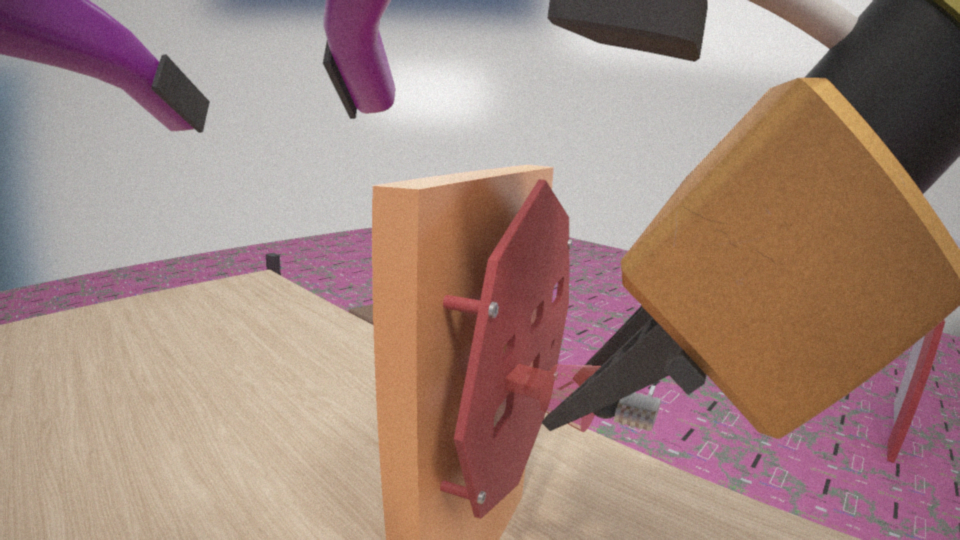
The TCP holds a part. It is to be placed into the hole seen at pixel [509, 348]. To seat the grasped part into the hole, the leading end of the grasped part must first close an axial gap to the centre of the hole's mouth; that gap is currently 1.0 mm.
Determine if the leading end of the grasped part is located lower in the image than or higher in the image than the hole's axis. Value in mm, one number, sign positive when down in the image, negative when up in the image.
11.1
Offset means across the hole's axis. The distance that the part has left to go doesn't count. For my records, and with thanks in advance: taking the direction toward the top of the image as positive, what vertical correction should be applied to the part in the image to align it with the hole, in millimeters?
+11.1 mm
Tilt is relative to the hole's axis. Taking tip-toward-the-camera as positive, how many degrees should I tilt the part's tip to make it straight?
6.4 degrees
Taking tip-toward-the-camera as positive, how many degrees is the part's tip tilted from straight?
-6.4 degrees
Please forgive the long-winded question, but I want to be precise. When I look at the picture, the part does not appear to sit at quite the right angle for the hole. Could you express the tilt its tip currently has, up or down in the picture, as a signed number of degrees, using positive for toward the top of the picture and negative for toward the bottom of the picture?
+3.2°
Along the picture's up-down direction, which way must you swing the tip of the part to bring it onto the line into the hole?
Downward
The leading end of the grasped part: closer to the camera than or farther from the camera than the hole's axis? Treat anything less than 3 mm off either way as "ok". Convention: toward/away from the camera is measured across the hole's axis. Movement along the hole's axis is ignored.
farther
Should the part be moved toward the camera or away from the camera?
toward the camera
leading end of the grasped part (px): (512, 376)
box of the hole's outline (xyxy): [502, 332, 515, 365]
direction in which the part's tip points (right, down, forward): [-0.88, -0.18, 0.45]
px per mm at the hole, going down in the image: 2.5
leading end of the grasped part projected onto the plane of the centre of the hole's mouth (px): (510, 376)
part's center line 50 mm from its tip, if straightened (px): (629, 400)
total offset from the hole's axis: 15.1 mm
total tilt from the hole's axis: 7.1°
